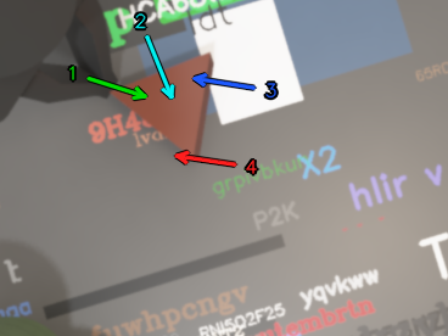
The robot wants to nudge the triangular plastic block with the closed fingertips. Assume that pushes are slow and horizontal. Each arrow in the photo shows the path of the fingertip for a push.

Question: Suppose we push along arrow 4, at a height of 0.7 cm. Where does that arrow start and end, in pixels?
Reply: From (234, 164) to (177, 156)

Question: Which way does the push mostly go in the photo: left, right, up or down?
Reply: left

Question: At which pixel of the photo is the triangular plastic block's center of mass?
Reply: (174, 105)

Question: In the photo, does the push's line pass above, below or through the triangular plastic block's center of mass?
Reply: Below it

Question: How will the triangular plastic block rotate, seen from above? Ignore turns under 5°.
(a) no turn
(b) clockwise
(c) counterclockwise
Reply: b
